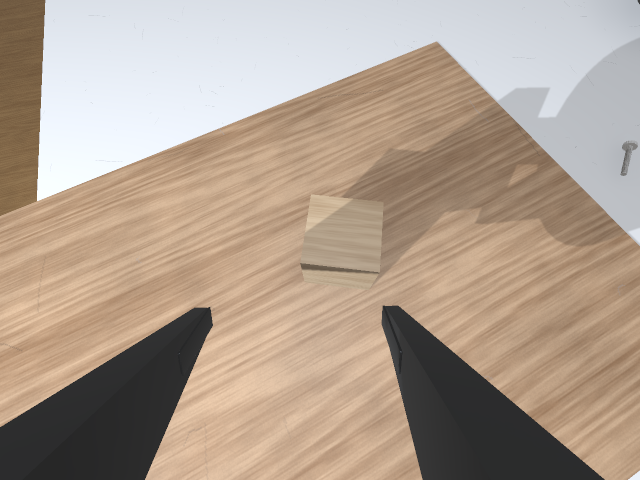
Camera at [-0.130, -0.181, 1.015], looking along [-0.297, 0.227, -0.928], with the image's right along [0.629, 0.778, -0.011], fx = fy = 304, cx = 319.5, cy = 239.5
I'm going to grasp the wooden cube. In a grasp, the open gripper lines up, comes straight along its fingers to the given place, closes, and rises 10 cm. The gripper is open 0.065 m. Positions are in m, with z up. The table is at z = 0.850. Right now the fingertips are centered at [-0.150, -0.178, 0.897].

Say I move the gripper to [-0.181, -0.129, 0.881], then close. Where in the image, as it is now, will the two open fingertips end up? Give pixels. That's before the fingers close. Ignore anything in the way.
[274, 206] and [405, 204]

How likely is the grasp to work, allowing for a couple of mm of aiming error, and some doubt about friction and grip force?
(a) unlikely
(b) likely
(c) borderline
b
